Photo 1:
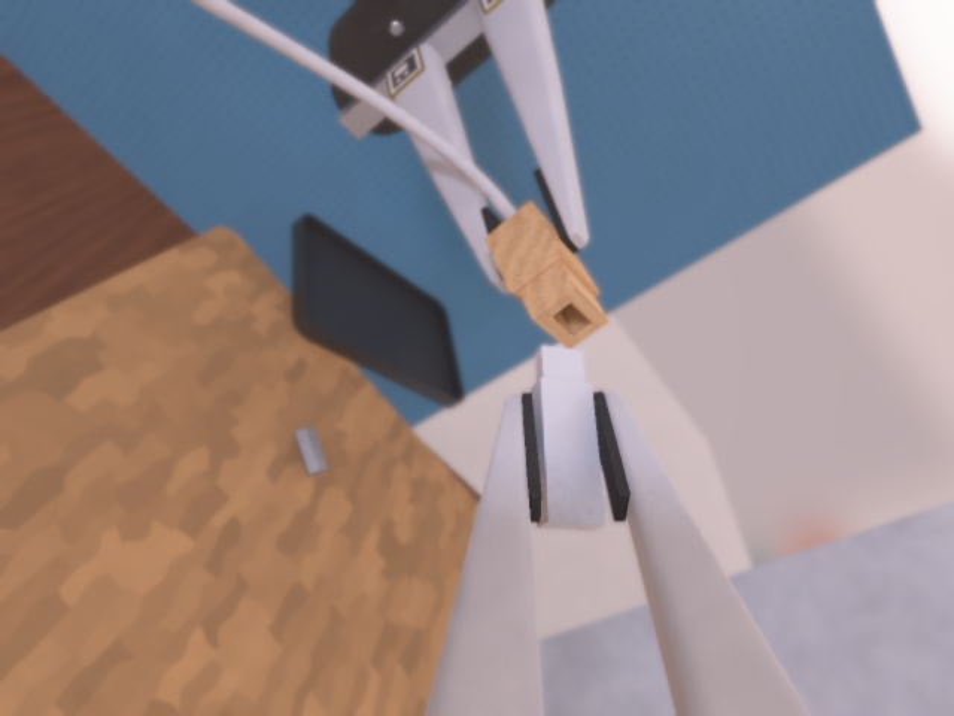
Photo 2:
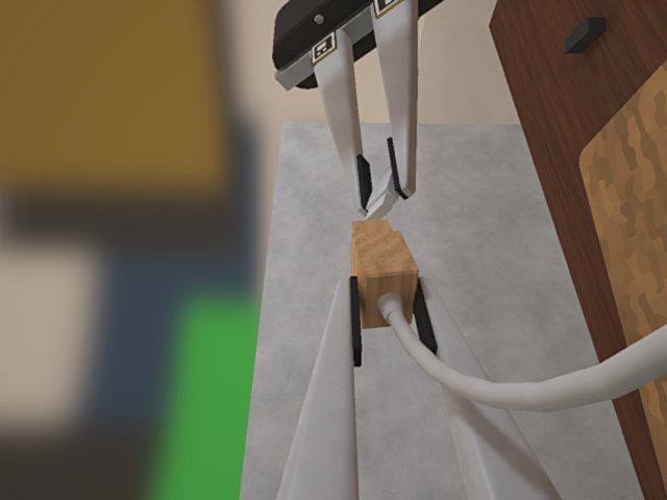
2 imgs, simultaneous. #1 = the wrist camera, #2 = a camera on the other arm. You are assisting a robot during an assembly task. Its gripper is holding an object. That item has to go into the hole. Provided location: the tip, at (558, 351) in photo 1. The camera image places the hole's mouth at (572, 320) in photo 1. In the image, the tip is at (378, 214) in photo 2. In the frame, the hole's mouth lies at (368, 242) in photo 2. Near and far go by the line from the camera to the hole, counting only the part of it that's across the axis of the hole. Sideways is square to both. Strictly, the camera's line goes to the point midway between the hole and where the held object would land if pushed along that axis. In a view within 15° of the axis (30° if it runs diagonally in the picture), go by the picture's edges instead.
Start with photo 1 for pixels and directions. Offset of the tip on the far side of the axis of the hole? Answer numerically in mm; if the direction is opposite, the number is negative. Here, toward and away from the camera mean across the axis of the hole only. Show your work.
Photo 1: tip at (558, 351), hole at (572, 320)
Photo 2: tip at (378, 214), hole at (368, 242)
Let g be the gap along the axis, d the offset away from photo 1's camera, and s the offset to the right in photo 1
s ≈ -5.9 mm
In photo 1 it looks 4.3 mm out along the axis: 0.79 g + 0.61 d + 0.02 s = 4.3
In photo 2 it looks 7.9 mm out along the axis: 0.58 g - 0.81 d + 0.08 s = 7.9
Solving: g = 8.7 mm, d = -4.1 mm
So: -4.1

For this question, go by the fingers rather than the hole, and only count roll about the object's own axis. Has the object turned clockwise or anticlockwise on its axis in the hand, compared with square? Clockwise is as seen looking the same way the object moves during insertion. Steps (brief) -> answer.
Across its tip, its midline runs from (539, 349) to (577, 354)
Square in the fingers, that would run from (537, 352) to (579, 351)
So it's rolled about 18° clockwise
So: clockwise

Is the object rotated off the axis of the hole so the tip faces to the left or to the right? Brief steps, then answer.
Tip at (558, 351)
30 mm back along its center line: (568, 490)
If it were straight, that would be at (619, 470)
The difference has a component of 55.8 px to the left
At about 5.37 px/mm, that's 55.8 / 5.37 = 10.4 mm
Its back end leans asin(10.4 / 30) = 20° that way, so its tip points to the right
So: right

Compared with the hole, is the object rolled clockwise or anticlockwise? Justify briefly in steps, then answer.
Across its tip, its midline runs from (539, 349) to (577, 354)
Matched to the hole, that would run from (548, 343) to (568, 359)
So it's rolled about 39° anticlockwise
So: anticlockwise

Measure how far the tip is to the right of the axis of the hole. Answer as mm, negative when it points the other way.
-5.9

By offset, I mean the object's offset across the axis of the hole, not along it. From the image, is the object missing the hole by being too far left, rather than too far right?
Yes

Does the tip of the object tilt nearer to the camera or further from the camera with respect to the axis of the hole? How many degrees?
nearer, 5°

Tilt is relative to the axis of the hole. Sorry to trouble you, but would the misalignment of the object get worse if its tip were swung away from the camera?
No
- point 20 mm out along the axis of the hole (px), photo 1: (610, 387)
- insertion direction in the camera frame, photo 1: [-0.29, -0.73, 0.62]
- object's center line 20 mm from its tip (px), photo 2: (386, 190)
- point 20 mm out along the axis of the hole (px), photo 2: (358, 213)
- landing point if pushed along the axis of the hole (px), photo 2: (383, 227)
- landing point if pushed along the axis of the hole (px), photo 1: (543, 323)

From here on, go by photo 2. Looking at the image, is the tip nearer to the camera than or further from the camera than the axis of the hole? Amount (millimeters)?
nearer, 3.3 mm

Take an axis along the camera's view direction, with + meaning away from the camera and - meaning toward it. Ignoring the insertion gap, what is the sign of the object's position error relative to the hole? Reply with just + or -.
-
